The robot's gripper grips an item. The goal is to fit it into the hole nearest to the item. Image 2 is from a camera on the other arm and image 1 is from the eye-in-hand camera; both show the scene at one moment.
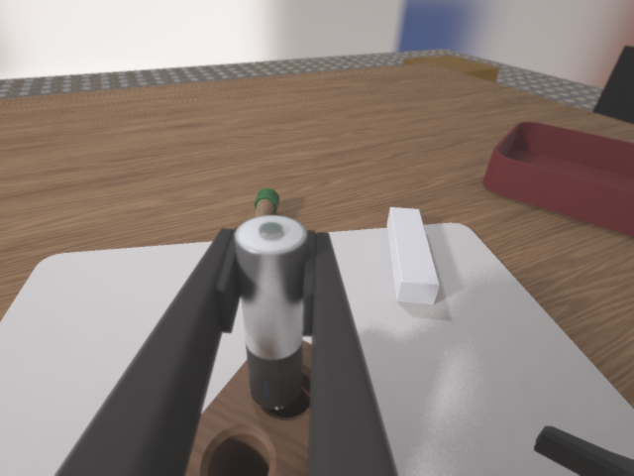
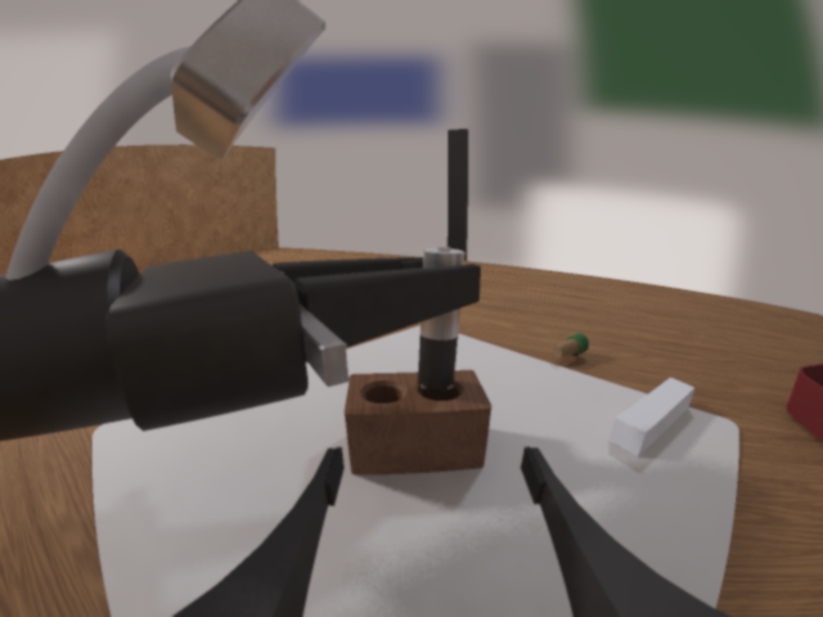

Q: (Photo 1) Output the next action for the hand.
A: Swing the item's rear end 3° towards the camera, pivoting on its tip. Shift the item 4.3 mm right and 0.5 mm towards the camera. Then push it straight in.
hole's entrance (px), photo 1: (287, 389)
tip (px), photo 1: (275, 385)
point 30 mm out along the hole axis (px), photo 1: (287, 334)
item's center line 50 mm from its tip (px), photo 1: (272, 277)
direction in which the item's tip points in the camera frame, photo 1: [-0.03, 0.83, 0.55]
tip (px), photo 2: (435, 383)
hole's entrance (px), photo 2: (440, 389)
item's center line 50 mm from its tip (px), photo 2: (442, 283)
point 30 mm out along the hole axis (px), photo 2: (442, 331)
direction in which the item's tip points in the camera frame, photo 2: [-0.04, 0.96, 0.26]
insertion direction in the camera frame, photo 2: [0.00, 0.96, 0.29]
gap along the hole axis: 1.5 mm
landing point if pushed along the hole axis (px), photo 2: (435, 385)
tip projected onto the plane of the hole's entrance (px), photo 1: (275, 388)
